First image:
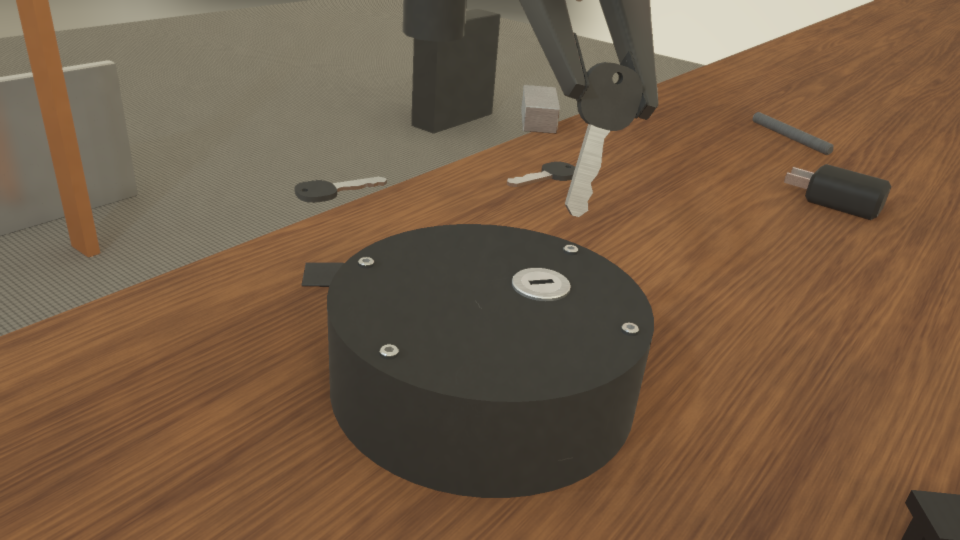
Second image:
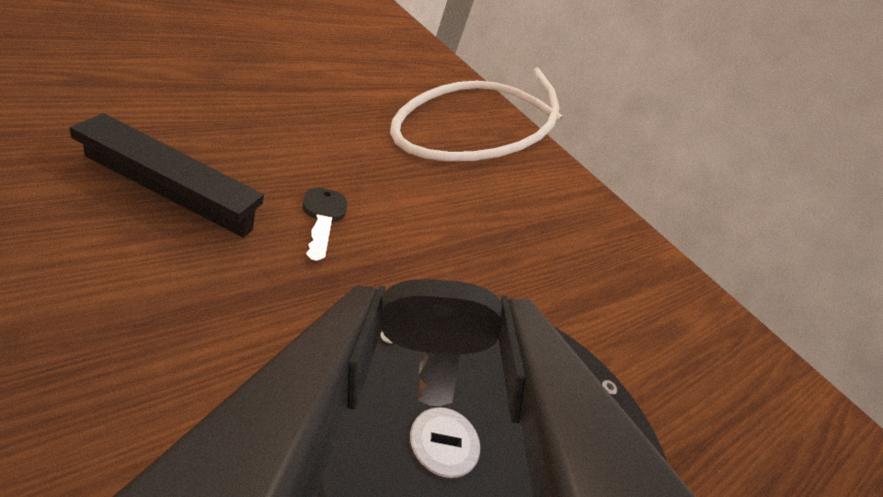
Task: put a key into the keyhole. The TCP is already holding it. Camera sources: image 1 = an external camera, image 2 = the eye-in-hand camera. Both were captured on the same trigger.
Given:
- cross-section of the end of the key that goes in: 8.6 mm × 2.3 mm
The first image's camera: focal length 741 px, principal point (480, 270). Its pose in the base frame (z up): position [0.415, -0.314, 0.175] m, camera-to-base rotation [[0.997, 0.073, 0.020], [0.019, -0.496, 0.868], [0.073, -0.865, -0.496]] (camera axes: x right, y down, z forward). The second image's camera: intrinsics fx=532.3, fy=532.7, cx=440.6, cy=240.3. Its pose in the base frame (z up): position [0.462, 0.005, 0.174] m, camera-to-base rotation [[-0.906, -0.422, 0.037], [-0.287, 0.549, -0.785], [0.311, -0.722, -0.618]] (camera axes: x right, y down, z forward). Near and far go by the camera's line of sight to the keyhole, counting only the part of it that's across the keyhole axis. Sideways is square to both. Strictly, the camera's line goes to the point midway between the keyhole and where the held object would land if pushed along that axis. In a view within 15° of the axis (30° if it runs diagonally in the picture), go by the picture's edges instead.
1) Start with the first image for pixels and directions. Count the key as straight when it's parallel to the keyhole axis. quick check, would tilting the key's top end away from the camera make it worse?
yes

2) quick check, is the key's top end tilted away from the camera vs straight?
yes

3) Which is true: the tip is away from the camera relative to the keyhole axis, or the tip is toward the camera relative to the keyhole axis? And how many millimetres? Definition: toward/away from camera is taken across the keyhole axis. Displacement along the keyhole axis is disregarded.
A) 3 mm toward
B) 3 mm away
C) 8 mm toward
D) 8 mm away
D

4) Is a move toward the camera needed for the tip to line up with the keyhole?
Yes

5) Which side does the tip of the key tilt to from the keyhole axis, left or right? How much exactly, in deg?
8° left

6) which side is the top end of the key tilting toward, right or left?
right

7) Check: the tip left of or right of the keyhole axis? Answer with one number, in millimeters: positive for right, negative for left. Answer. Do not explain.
8

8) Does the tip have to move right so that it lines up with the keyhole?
No

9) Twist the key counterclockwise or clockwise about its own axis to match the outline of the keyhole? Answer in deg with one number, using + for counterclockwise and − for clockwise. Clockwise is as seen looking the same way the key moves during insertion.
0

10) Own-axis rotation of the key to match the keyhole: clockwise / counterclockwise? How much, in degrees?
0°
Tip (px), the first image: (574, 215)
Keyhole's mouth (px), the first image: (541, 281)
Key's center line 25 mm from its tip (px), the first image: (595, 146)
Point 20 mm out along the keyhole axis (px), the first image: (548, 232)
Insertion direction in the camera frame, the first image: [-0.07, 0.87, 0.50]
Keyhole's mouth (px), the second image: (446, 440)
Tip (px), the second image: (434, 400)
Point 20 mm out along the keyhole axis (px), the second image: (470, 402)
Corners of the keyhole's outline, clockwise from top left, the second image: (430, 432), (461, 438), (461, 447), (430, 441)
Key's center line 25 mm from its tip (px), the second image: (437, 358)
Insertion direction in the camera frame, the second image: [-0.31, 0.72, 0.62]
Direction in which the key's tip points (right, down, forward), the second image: [-0.04, 0.60, 0.80]
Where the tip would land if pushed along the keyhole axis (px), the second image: (408, 447)
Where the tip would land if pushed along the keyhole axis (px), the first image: (565, 273)

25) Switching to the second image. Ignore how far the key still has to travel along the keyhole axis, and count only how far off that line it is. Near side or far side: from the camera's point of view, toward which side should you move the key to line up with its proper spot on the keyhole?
Far side

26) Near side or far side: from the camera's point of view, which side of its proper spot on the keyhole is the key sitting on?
Near side
